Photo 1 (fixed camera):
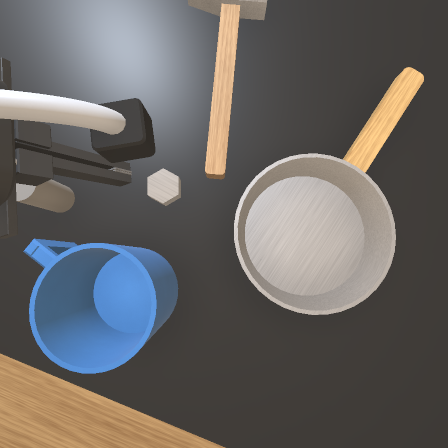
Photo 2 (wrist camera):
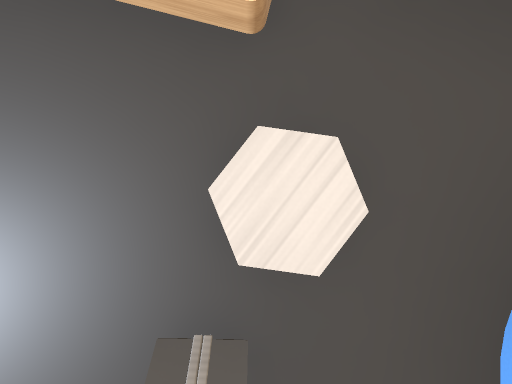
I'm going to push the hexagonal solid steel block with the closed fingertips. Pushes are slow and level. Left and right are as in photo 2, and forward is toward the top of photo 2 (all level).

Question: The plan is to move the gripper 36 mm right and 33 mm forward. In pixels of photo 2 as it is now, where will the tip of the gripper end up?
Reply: (355, 217)

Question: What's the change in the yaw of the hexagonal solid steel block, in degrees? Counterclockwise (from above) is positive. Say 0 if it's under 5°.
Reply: 37
